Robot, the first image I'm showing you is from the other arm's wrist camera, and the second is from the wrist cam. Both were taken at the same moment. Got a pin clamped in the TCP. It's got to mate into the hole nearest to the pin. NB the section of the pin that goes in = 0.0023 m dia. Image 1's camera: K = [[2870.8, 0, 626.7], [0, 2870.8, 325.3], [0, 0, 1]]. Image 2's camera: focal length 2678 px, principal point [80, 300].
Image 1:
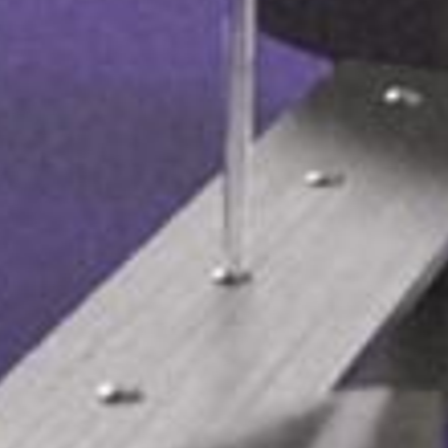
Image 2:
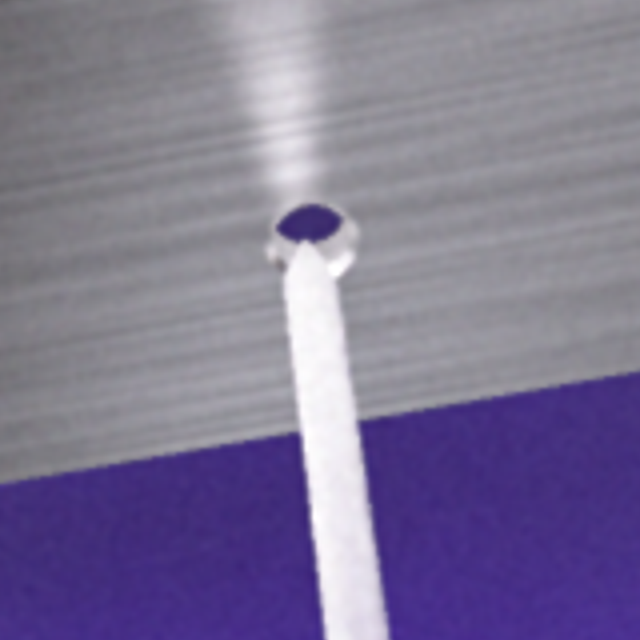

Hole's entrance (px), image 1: [232, 277]
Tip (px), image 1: [234, 275]
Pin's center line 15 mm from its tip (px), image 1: [237, 127]
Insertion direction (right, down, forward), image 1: [-0.07, 0.91, 0.40]
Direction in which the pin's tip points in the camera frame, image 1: [-0.07, 0.91, 0.40]
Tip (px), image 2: [305, 242]
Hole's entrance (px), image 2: [312, 241]
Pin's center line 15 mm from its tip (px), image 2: [329, 429]
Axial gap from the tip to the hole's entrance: 0.2 mm
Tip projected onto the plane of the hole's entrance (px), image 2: [305, 240]
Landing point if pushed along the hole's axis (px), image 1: [234, 276]
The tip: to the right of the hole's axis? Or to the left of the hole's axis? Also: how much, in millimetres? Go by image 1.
0.2 mm right
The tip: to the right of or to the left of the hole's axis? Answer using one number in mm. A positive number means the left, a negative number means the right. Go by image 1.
-0.2
